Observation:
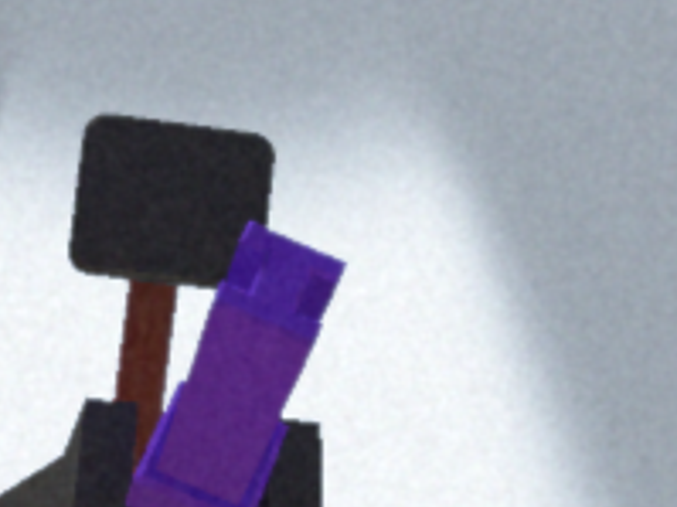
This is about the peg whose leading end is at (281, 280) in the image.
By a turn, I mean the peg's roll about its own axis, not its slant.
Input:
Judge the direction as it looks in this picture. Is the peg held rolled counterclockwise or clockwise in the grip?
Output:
clockwise
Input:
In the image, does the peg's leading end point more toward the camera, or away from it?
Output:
toward
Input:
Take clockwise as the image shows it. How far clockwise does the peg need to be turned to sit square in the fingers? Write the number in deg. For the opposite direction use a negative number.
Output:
-19.4
